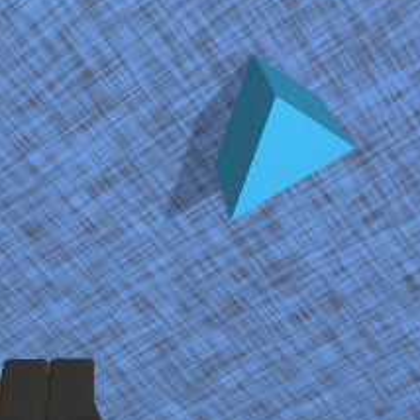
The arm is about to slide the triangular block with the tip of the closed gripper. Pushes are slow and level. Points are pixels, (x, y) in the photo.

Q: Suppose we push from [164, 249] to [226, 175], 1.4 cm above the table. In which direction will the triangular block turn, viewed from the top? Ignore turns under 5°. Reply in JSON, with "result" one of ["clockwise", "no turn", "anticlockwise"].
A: {"result": "no turn"}
